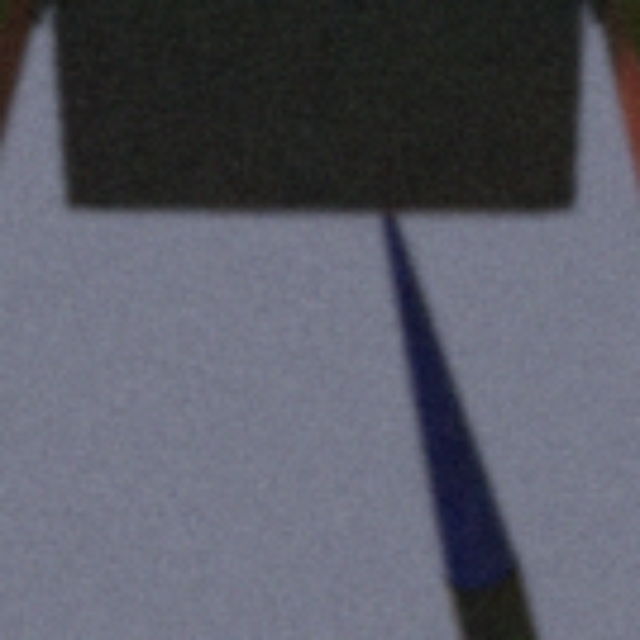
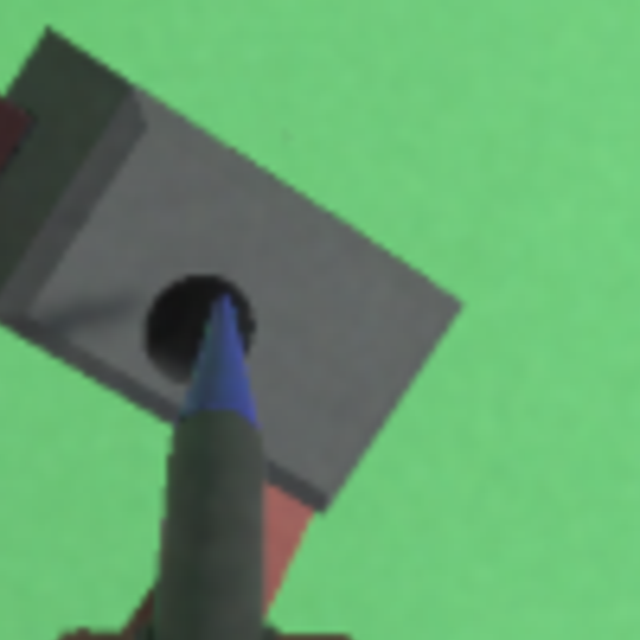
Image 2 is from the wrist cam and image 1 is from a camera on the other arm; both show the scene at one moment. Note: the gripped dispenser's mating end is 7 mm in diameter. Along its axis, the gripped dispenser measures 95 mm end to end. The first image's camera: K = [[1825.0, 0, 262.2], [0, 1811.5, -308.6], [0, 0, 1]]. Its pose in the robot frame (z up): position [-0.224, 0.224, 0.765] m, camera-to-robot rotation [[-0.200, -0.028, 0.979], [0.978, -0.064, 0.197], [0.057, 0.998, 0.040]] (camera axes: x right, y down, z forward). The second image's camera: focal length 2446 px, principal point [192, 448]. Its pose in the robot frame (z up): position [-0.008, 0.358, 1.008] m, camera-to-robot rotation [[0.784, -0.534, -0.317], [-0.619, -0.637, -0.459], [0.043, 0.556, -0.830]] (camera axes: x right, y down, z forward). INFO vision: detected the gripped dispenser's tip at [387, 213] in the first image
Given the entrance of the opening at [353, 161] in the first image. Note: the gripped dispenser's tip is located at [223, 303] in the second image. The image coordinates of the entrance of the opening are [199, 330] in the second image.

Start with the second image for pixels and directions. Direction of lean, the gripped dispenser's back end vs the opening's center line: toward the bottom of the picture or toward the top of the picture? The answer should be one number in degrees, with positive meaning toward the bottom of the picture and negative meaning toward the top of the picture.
2
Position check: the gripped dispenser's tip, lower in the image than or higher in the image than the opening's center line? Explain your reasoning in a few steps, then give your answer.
Tip at [223, 303], opening at [199, 330]
Gap along the axis ≈ 8.5 mm
Pushed straight in, it lands at [196, 279]
Its miss has a component of 50.7 px toward the top of the picture
Scale that way ≈ 10.32 px/mm
Offset = 50.7 / 10.32 = 4.9 mm
Answer: Higher
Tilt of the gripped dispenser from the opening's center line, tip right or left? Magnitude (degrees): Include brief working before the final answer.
Tip at [223, 303]
50 mm back along its center line: [213, 520]
If it were straight, that would be at [428, 487]
The difference has a component of 205.0 px left
At about 13.36 px/mm, that's 205.0 / 13.36 = 15.3 mm
Its back end leans asin(15.3 / 50) = 18° that way, so its tip points right
Answer: 18° right
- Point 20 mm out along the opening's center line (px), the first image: [354, 345]
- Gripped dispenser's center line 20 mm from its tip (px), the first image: [439, 412]
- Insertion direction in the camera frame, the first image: [-0.03, -0.93, -0.38]
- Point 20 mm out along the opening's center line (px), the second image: [265, 393]
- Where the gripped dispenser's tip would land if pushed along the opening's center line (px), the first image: [387, 134]
